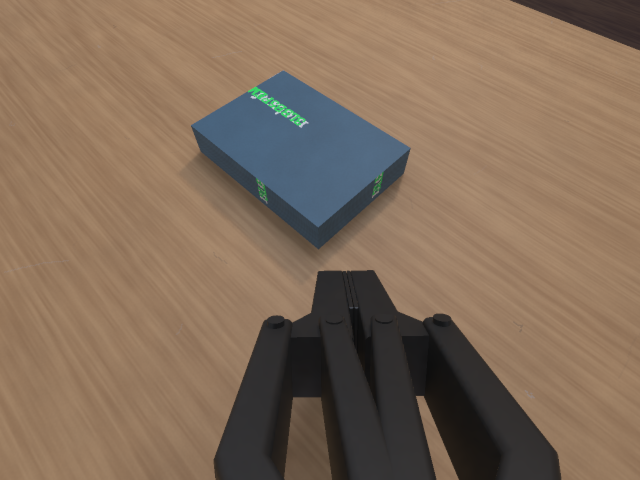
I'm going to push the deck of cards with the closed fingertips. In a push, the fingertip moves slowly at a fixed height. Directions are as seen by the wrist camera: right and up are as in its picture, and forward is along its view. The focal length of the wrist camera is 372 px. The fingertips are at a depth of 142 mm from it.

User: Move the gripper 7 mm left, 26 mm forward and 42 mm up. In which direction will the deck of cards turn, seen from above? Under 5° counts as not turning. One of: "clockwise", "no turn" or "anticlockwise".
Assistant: no turn

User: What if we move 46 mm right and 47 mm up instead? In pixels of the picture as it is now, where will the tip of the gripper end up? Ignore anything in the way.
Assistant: (466, 168)

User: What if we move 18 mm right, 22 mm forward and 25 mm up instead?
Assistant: (383, 228)
